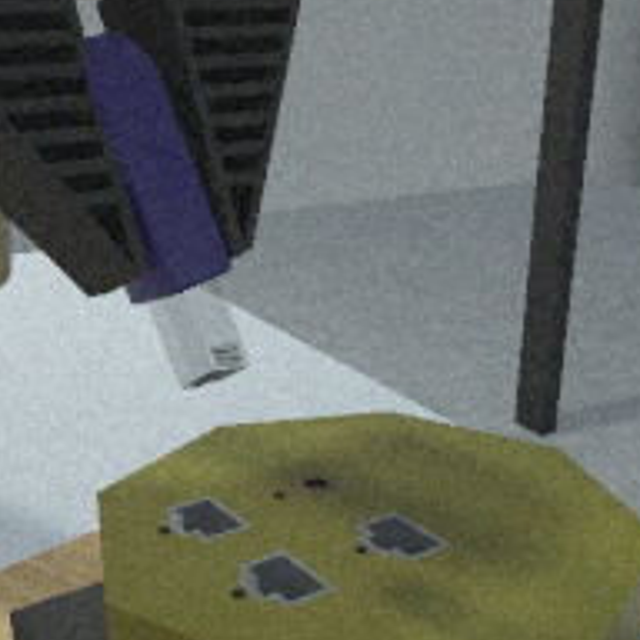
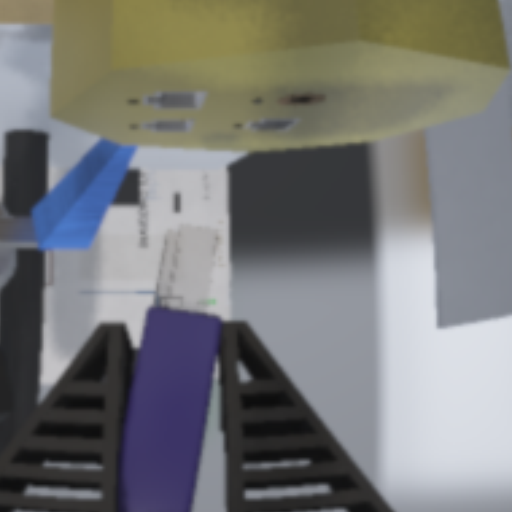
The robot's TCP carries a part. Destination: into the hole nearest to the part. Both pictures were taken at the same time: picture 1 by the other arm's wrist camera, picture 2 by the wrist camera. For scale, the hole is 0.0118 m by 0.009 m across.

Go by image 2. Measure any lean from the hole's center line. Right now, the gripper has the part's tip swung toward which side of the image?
Right

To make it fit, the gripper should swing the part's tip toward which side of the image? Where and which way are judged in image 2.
Left

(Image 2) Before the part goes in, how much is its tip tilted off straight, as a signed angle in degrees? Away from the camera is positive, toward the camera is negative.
+19°

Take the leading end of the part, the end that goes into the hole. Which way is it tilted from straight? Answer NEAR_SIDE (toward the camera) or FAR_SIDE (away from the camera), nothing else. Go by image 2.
FAR_SIDE
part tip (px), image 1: (216, 375)
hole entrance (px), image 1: (207, 517)
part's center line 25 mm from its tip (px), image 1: (158, 228)
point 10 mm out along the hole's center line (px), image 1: (205, 464)
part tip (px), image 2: (198, 238)
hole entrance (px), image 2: (179, 100)
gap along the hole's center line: 2.50 cm
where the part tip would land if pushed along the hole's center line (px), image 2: (195, 100)
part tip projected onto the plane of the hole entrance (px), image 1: (221, 512)

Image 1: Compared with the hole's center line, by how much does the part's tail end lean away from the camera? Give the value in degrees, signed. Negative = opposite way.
+11

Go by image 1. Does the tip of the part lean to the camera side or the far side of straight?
It leans to the camera side, by 11°.
